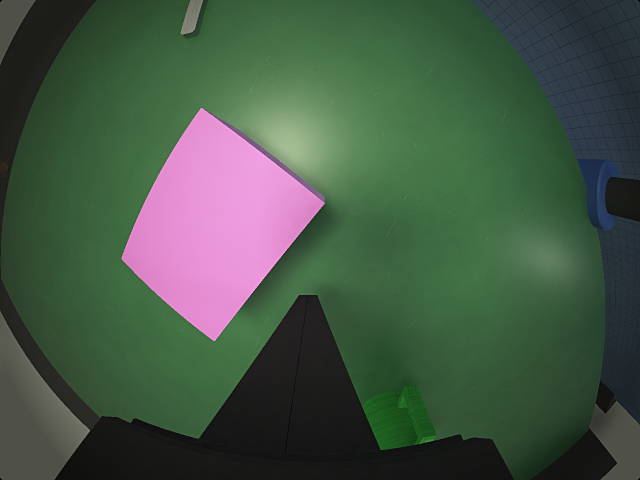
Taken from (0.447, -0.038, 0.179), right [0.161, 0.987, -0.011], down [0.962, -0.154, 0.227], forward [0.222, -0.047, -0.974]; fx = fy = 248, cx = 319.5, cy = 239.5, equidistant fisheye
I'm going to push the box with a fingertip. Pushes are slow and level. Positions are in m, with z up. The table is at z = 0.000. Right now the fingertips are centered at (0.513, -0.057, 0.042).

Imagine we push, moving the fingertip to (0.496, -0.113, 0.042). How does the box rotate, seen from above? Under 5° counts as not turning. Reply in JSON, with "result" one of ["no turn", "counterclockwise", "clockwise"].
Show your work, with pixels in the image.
The push goes from (308, 298) to (218, 284).
In the image, it goes mostly left.
The center of mass is at (221, 225). Projected to the push's height, it's at (214, 228).
The push's line passes below the center of mass.
Pushing left, below the center of mass, turns it clockwise.
Answer: {"result": "clockwise"}

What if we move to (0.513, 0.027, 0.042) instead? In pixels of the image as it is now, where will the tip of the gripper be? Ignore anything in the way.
(438, 275)

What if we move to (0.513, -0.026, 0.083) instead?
(370, 327)
